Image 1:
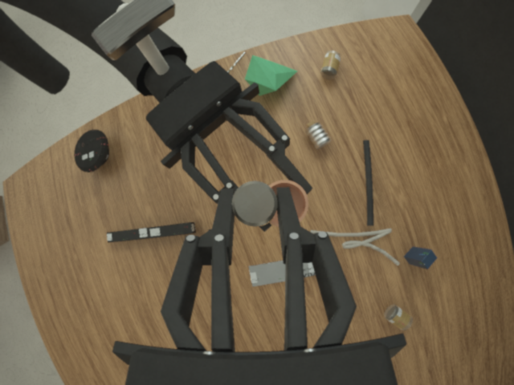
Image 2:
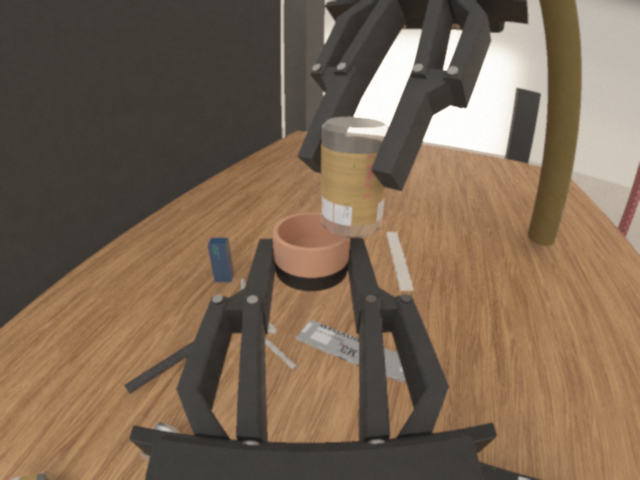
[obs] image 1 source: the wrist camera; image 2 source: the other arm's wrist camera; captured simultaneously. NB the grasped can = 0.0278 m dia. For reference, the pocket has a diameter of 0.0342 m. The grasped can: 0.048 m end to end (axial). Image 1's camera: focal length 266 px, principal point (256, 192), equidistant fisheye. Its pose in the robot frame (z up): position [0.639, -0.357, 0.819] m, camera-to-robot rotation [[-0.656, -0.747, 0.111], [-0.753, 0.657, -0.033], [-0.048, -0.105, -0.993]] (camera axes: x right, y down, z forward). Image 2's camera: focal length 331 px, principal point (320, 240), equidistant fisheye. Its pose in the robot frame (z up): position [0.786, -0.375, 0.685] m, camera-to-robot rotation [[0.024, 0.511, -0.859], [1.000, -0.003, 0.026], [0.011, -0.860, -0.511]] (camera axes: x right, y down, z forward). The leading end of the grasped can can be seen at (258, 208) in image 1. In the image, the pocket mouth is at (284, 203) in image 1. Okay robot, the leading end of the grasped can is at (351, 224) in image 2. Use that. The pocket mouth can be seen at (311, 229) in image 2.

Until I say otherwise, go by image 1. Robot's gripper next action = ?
Move the grasped can 20.9 mm right and 4.1 mm up in the image. Then guide it straight in.
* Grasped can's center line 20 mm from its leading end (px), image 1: (256, 206)
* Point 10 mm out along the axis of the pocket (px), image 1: (285, 202)
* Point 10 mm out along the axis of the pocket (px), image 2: (311, 211)
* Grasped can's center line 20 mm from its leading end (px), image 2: (353, 184)
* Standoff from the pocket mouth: 8.5 mm
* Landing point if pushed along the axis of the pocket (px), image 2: (350, 240)
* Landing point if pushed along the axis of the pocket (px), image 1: (258, 208)
